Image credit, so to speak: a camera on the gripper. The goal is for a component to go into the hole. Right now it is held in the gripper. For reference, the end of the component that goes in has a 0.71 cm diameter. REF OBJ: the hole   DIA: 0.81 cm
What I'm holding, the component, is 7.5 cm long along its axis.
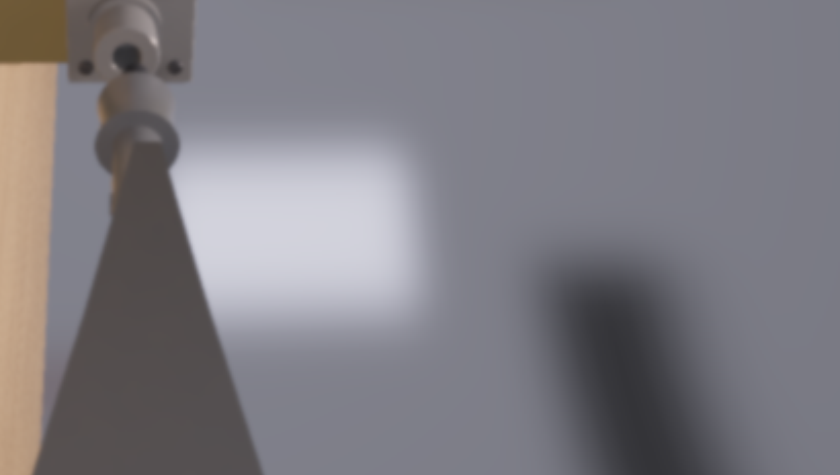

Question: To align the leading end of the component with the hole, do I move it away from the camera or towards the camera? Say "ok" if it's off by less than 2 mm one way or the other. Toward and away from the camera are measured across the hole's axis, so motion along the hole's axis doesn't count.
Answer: ok
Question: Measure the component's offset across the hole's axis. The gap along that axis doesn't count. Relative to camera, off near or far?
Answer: Far
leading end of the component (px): (135,75)
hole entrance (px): (126,58)
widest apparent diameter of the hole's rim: 31 px
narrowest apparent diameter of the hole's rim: 28 px
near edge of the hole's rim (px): (125,44)
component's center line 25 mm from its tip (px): (136,126)
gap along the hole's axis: 7.9 mm
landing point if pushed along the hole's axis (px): (133,62)
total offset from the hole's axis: 2.2 mm
